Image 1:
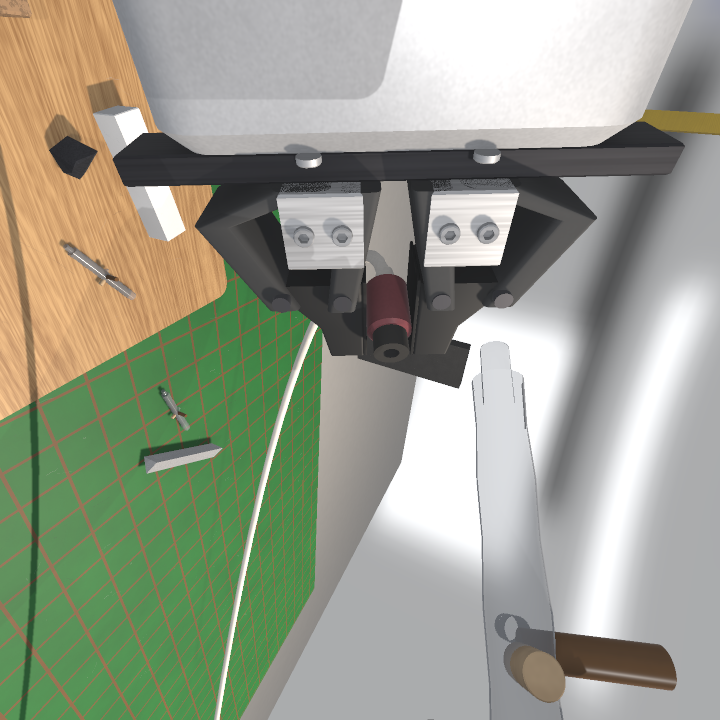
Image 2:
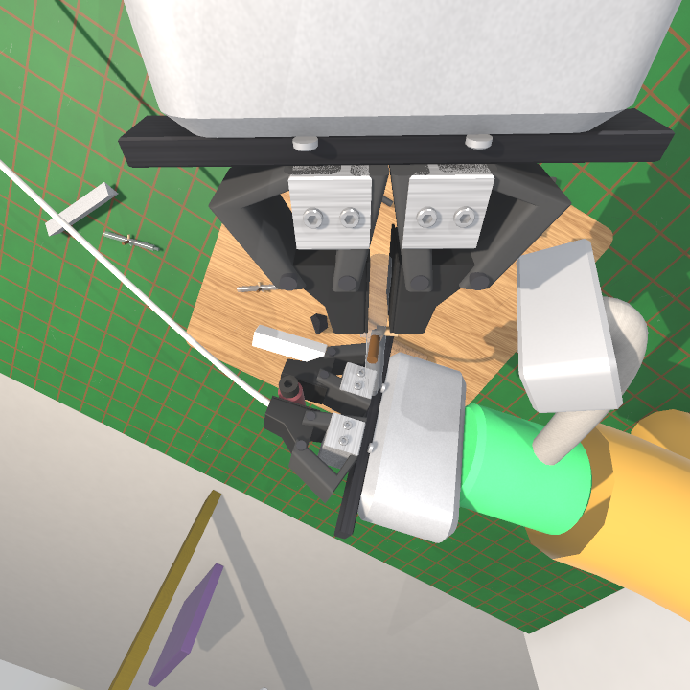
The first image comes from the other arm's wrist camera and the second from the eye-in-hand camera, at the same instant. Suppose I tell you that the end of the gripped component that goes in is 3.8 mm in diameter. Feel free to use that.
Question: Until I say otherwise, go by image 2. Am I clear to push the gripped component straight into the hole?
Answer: No. Tilt the gripped component's rear end 7 degrees toward the camera, pivoting on its leading end. Move the gripped component 36.5 mm left and 25.0 mm away from the camera. Then slide it straight in.
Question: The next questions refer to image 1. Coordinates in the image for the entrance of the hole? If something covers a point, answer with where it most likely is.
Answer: (391, 353)
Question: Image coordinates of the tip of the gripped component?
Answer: (494, 348)
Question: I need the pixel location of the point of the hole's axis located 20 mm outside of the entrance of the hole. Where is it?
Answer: (397, 423)
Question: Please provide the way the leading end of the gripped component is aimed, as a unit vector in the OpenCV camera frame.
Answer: [0.10, -0.86, 0.50]
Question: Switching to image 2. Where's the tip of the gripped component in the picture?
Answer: (372, 392)
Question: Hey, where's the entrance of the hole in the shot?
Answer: (288, 383)
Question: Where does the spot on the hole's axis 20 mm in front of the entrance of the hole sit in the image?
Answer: (282, 361)
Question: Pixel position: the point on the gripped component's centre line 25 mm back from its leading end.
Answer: (375, 349)
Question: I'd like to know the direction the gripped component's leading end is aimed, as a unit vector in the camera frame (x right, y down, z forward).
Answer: [0.02, 0.69, 0.73]
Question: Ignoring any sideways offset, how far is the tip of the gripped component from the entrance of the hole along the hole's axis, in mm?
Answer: 27.4 mm
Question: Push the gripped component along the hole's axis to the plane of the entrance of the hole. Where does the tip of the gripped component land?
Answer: (370, 420)
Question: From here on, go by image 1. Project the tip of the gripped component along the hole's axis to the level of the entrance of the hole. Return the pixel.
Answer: (461, 217)
